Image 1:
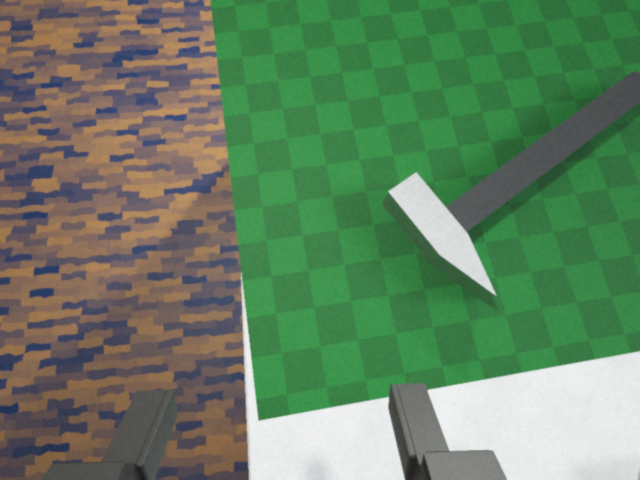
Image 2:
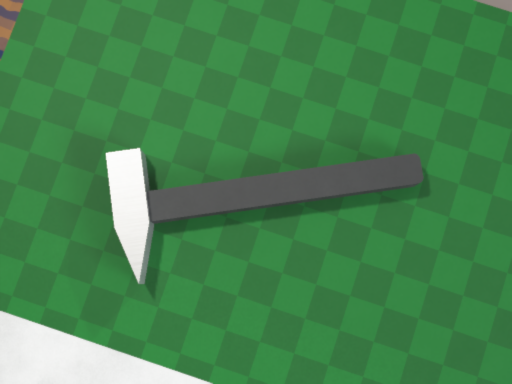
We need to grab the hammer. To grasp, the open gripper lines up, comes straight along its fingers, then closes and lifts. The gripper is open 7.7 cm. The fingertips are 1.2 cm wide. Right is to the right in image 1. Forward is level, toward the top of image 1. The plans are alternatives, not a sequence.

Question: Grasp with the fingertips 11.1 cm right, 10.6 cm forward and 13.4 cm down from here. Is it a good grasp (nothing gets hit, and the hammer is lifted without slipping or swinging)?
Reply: No

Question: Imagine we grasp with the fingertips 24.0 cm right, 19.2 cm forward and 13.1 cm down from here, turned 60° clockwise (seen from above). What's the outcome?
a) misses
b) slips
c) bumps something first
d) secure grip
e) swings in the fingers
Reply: b
